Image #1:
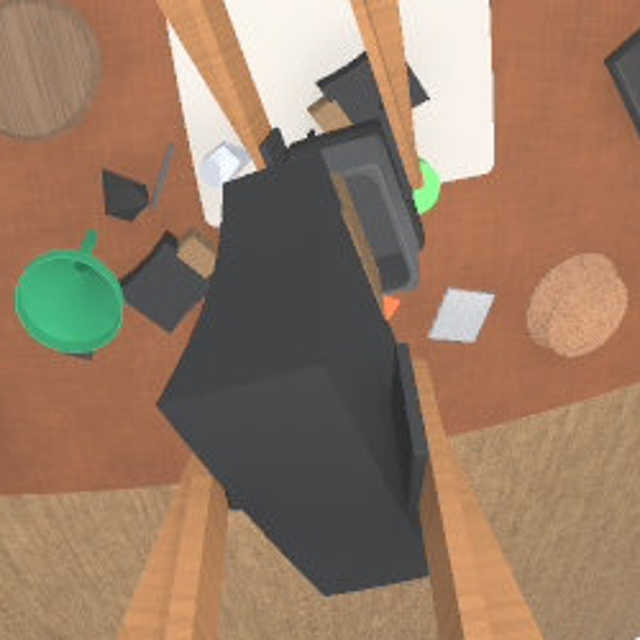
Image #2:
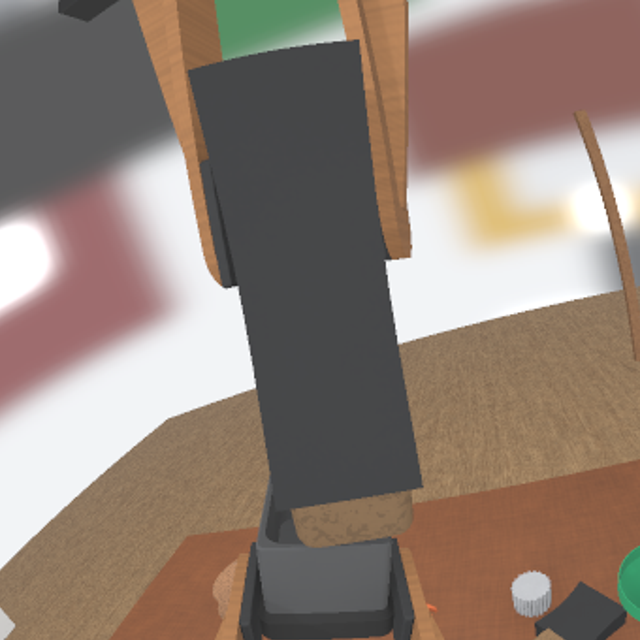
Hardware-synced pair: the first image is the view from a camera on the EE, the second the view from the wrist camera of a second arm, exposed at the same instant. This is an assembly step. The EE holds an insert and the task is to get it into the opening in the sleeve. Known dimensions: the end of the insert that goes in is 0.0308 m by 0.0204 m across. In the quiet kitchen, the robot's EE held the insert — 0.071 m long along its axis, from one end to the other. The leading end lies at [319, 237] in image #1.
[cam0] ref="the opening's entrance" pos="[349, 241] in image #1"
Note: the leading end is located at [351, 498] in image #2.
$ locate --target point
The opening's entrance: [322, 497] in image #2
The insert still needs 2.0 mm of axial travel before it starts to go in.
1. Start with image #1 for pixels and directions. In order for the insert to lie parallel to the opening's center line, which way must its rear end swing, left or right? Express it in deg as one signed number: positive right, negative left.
-7
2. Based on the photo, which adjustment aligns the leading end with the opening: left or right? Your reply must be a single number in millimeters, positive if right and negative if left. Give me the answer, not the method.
7.0
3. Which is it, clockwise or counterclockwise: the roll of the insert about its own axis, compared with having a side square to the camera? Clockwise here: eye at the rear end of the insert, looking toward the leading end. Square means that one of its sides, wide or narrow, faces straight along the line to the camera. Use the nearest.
Counterclockwise
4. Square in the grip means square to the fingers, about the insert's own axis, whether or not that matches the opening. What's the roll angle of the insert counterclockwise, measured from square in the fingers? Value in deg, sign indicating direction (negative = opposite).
20
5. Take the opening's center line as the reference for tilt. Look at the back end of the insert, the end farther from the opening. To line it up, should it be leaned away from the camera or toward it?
Away
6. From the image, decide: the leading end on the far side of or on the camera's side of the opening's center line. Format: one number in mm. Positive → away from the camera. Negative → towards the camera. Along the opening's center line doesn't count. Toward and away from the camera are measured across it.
-0.7
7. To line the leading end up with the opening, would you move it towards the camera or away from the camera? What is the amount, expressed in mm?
0.7 mm away
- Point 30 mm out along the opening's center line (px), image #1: [335, 329]
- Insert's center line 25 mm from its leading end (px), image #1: [319, 304]
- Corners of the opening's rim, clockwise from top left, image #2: [276, 466], [366, 463], [384, 540], [263, 544]
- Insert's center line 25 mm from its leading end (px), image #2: [331, 376]
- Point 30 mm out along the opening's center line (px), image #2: [318, 354]
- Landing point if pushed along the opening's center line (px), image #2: [351, 507]
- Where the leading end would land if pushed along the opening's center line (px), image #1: [320, 233]
